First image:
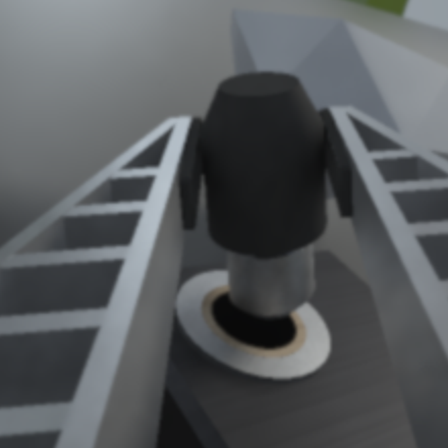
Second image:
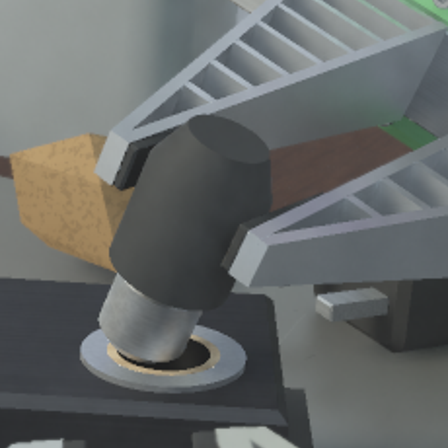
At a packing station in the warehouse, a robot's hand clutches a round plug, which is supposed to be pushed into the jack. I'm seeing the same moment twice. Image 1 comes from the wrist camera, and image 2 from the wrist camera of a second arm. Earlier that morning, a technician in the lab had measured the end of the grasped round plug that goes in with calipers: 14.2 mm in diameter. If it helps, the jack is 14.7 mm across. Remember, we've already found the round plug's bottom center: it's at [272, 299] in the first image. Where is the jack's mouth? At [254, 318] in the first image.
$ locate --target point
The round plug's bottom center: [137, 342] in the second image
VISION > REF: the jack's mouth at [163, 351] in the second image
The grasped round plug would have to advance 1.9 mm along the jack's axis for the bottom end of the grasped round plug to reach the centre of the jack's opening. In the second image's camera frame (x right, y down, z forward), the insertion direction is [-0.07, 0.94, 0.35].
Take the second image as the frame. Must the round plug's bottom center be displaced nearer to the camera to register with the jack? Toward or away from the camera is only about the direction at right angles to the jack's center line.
no
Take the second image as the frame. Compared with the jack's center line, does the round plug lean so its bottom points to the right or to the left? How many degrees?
18 degrees left
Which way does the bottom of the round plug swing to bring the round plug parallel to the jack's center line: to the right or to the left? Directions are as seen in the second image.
right
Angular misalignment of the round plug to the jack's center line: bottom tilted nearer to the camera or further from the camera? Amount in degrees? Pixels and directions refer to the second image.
11 degrees further
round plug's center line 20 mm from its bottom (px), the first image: [265, 189]
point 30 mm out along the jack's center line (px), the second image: [175, 167]
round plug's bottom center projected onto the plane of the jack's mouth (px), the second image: [136, 353]
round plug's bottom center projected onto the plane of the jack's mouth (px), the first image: [269, 309]
